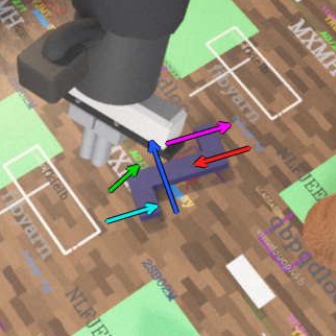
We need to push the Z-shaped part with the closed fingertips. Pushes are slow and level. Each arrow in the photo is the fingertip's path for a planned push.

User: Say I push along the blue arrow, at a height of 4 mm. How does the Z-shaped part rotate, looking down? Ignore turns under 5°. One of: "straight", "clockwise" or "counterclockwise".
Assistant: clockwise
